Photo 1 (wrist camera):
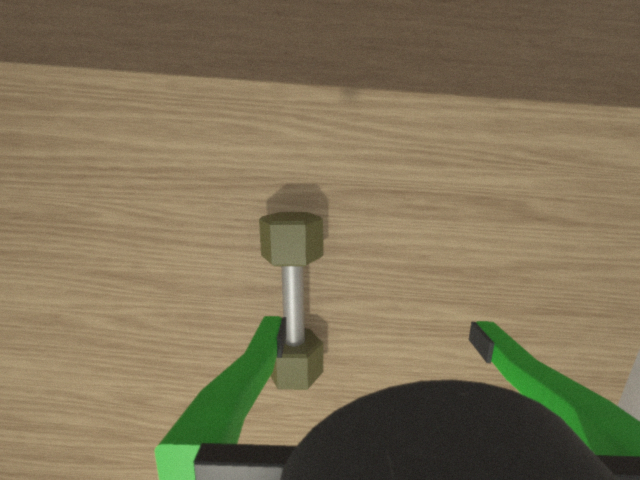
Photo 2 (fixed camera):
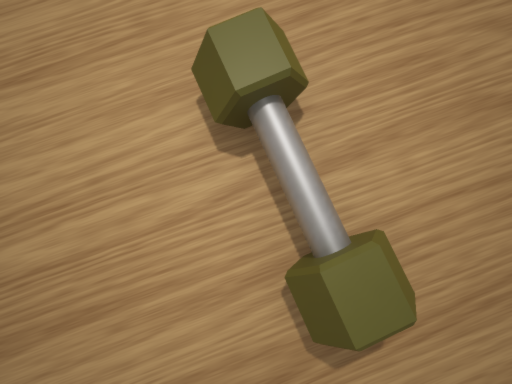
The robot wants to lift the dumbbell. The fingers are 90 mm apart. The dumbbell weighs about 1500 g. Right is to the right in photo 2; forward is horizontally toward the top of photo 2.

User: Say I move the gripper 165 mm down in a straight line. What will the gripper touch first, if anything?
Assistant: The dumbbell
